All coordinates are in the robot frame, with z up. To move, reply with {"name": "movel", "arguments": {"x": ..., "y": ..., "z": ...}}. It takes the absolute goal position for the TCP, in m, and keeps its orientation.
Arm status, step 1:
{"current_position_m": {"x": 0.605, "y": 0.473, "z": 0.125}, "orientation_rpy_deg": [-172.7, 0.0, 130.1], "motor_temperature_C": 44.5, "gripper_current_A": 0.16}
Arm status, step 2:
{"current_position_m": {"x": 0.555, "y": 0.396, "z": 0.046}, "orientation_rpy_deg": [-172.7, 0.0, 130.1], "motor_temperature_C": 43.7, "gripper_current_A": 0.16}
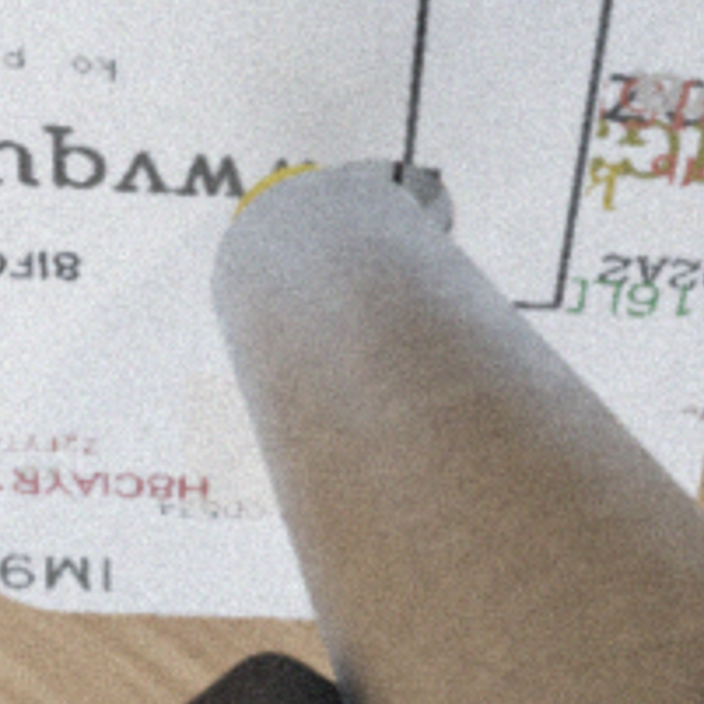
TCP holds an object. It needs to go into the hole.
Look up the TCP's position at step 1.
{"x": 0.605, "y": 0.473, "z": 0.125}
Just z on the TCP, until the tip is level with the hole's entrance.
{"name": "movel", "arguments": {"x": 0.555, "y": 0.396, "z": 0.042}}
